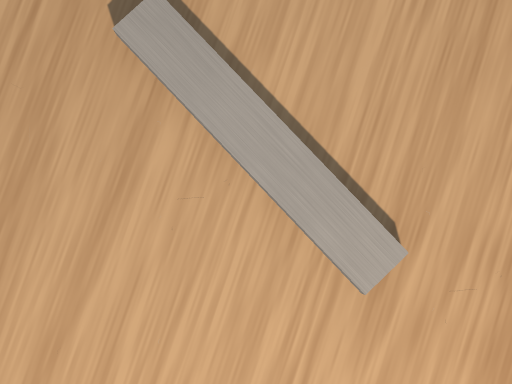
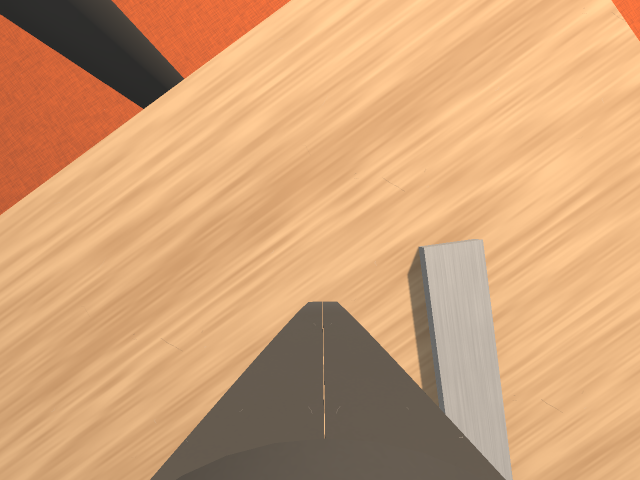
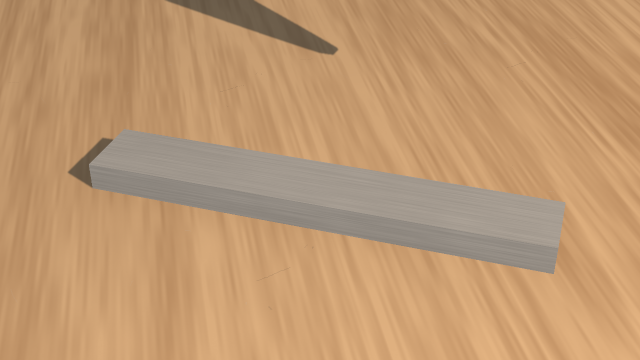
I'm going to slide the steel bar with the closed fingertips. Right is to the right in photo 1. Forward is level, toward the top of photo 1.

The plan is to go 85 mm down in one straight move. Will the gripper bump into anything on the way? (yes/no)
no
